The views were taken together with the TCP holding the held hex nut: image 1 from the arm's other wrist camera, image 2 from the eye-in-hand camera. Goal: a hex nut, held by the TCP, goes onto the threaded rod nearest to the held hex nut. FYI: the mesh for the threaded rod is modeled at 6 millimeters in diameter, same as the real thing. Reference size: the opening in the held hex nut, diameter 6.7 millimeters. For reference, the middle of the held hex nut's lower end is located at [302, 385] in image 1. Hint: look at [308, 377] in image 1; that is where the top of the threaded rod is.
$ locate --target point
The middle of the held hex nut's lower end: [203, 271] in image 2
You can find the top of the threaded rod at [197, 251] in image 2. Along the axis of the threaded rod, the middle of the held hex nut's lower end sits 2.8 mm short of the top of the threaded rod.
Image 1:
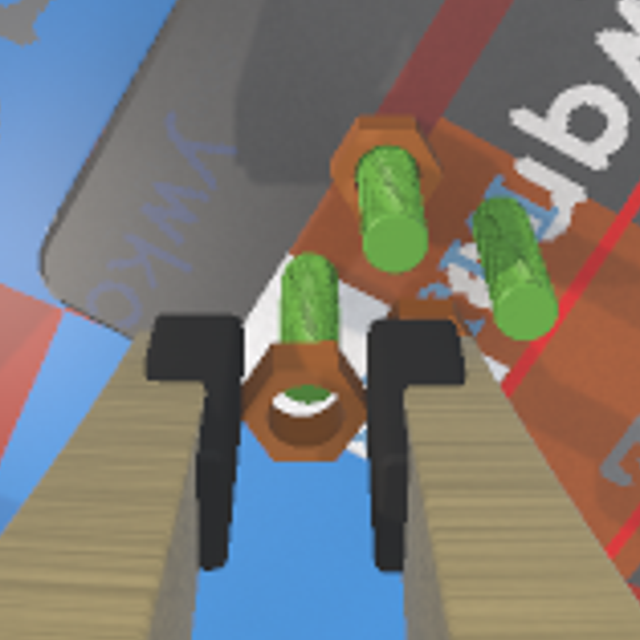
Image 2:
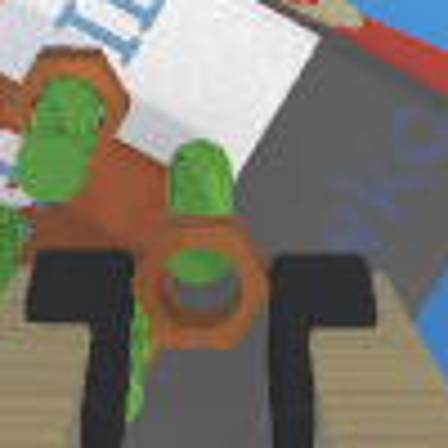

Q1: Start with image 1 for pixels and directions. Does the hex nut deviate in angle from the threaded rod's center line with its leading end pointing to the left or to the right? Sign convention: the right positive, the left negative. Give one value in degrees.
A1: -3.5
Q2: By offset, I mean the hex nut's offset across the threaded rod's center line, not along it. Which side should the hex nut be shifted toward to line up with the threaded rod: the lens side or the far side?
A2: the far side
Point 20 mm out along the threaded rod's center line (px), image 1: [306, 490]
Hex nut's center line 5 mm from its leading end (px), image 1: [305, 416]
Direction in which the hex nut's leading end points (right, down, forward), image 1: [-0.04, -0.33, 0.94]
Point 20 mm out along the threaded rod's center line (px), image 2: [195, 348]
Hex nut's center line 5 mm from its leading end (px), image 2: [199, 288]
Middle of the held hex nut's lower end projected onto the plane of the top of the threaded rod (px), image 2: [204, 259]
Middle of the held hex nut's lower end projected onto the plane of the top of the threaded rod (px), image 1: [303, 370]
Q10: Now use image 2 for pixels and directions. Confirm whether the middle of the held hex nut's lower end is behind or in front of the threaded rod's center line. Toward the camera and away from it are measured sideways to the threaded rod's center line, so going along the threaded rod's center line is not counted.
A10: Behind
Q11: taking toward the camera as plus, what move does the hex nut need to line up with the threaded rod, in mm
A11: +0.7 mm
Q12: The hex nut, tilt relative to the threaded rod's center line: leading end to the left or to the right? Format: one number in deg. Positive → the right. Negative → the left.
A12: 3.6
